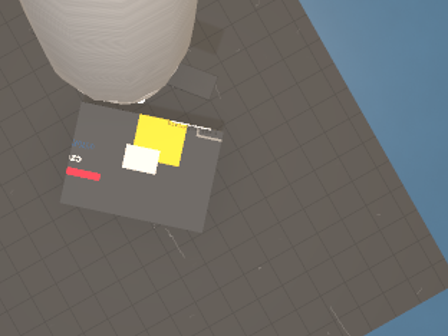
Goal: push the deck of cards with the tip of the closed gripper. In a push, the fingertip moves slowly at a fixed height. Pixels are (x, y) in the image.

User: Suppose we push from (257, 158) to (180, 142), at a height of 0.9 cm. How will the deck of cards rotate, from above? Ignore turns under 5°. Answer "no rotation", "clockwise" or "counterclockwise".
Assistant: counterclockwise

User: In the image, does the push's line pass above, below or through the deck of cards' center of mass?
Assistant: Above it

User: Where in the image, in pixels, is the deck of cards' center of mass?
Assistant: (141, 166)

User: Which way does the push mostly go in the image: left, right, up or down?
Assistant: left
